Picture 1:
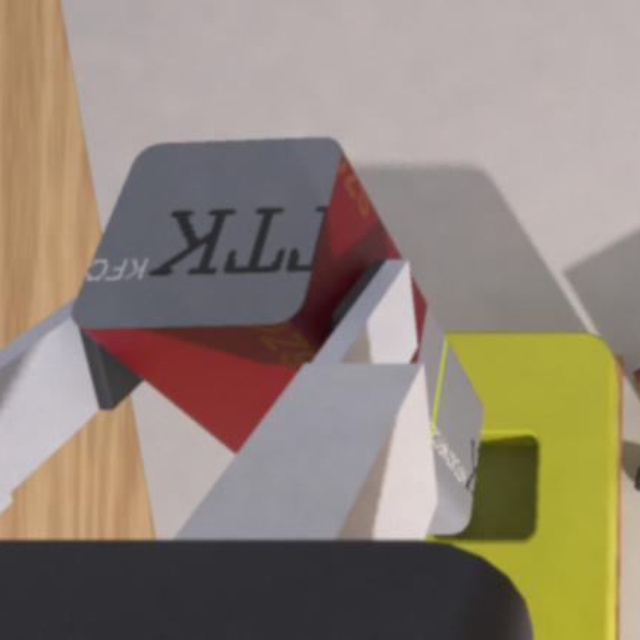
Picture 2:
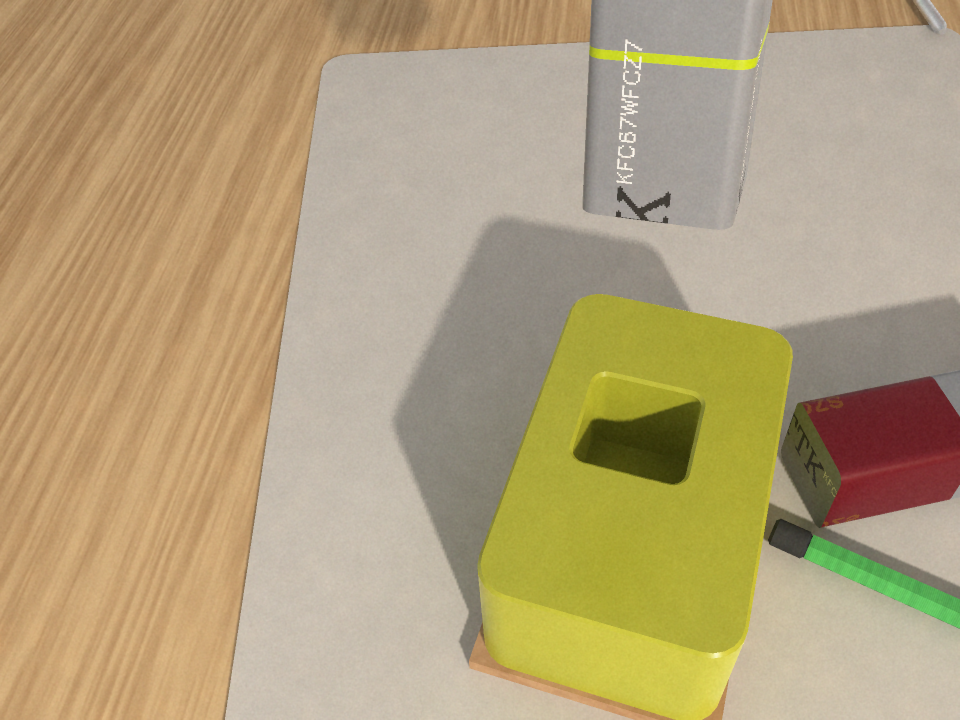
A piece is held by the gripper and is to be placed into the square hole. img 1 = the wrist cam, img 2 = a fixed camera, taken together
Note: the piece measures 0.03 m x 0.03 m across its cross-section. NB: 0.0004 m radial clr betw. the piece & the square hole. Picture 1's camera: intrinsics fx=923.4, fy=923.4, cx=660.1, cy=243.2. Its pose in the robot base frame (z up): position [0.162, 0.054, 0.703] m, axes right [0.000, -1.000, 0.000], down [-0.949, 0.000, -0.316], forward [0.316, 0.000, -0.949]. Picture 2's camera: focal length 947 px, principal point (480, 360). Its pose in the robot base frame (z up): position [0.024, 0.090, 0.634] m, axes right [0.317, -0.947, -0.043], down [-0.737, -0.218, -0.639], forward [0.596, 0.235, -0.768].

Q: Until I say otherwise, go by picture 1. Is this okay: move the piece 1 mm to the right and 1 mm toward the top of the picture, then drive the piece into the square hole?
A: No. Tilt the piece's rear end 4 degrees to the right and 15 degrees toward the bottom of the picture, pivoting on its tip. Then make that move, and slide it straight in.
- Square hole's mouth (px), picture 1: (484, 485)
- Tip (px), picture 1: (407, 463)
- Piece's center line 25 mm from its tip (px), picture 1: (368, 415)
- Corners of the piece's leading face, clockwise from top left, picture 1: (351, 398), (485, 396), (468, 533), (322, 535)
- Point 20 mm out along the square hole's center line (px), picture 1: (471, 481)
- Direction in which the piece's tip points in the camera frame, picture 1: [0.07, 0.56, 0.83]
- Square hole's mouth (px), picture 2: (638, 425)
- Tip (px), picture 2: (666, 191)
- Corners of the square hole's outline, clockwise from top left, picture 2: (597, 371), (704, 395), (683, 485), (569, 456)
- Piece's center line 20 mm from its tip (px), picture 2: (675, 96)
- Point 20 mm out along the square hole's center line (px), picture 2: (644, 380)
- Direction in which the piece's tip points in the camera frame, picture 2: [0.02, 0.83, 0.56]
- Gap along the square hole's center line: 84 mm
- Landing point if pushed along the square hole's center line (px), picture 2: (633, 426)
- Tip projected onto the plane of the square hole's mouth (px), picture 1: (480, 488)
